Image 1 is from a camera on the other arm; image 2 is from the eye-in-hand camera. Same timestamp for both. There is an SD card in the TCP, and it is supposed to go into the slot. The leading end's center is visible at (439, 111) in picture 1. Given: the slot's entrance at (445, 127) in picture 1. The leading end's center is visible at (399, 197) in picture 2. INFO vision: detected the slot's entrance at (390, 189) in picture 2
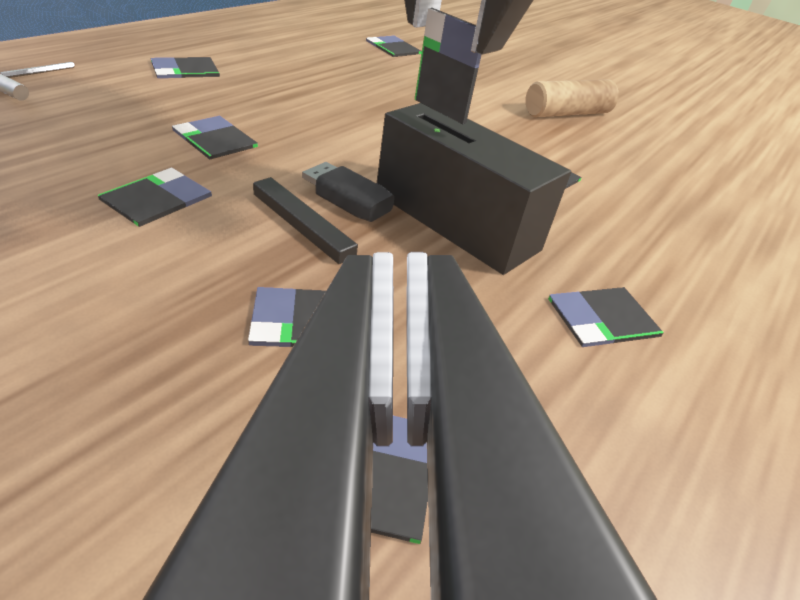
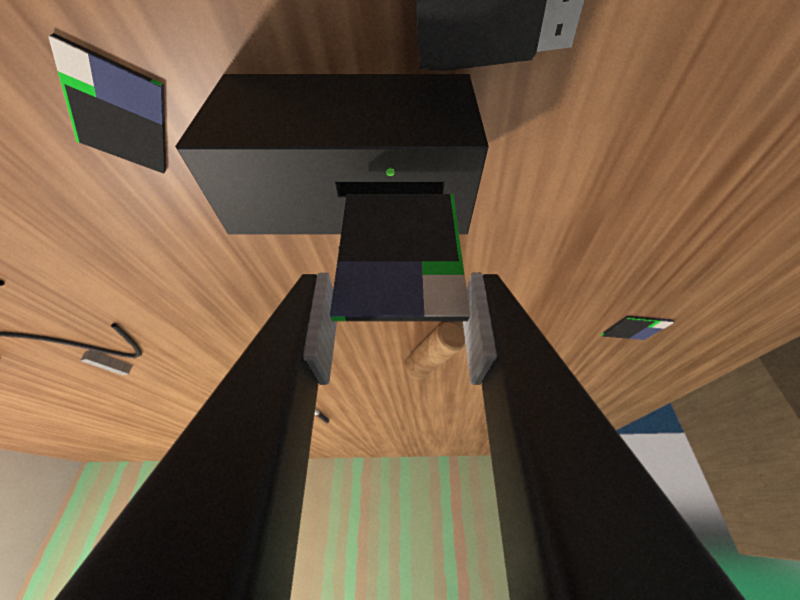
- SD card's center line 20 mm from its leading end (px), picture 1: (450, 55)
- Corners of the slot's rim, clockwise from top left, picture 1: (417, 115), (424, 113), (475, 140), (468, 143)
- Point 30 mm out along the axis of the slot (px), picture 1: (462, 44)
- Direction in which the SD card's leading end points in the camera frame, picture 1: [-0.13, 0.75, 0.65]
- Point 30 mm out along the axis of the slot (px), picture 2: (388, 289)
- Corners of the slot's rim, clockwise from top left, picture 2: (336, 182), (444, 182), (443, 196), (338, 196)
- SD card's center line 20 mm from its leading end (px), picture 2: (399, 265)
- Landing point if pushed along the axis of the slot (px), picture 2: (399, 180)
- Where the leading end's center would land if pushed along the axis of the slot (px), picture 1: (436, 127)

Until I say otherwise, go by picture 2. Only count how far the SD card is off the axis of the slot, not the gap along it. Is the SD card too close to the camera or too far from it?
Too close

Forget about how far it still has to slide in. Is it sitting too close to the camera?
Yes

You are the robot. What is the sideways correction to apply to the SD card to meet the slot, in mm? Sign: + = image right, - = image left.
-2 mm

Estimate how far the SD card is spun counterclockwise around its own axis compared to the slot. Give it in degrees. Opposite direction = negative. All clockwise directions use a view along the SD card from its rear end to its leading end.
0.0

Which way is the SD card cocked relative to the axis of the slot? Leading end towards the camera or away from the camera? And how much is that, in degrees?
0.0 deg

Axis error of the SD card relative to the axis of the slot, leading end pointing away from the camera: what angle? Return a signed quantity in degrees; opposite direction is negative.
0.0
